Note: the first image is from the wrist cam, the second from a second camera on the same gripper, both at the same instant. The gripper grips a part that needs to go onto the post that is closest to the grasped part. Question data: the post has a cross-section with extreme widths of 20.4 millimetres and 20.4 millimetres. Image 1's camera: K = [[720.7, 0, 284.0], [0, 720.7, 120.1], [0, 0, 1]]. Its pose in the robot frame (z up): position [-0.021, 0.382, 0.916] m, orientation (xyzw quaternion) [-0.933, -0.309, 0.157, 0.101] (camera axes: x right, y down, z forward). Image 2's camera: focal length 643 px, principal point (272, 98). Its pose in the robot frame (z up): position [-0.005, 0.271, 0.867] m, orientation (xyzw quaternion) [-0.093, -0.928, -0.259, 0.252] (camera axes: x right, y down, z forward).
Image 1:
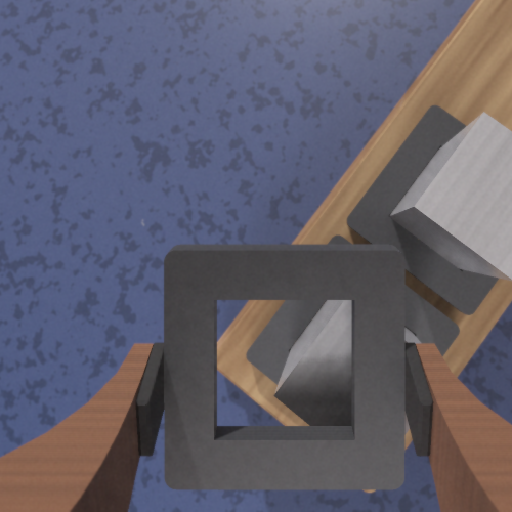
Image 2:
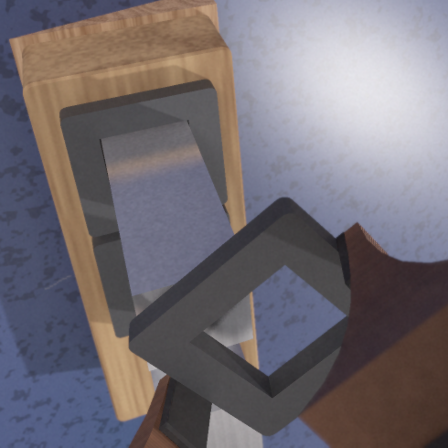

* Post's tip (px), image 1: (360, 385)
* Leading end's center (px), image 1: (284, 359)
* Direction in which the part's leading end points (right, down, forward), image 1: [0.00, -0.02, 1.00]
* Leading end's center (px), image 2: (273, 314)
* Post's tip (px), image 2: (196, 318)
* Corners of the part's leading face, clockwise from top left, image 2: (124, 324), (284, 191), (411, 305), (264, 416)
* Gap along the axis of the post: 6.8 mm
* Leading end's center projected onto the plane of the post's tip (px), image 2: (261, 286)
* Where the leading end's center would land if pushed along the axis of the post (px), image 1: (287, 352)
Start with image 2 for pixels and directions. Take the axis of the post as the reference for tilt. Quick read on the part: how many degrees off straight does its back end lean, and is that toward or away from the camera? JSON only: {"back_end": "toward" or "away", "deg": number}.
{"back_end": "toward", "deg": 7}
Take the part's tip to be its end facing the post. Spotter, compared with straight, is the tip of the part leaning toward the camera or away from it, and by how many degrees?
Away from the camera, 7°
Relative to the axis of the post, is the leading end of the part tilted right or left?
Right
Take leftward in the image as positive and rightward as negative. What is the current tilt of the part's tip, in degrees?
-8°
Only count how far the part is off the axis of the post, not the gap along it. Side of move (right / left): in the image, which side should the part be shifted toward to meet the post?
Left
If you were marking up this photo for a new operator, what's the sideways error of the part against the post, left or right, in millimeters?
Right, 13.0 mm
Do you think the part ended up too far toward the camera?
Yes
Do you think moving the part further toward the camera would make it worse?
Yes
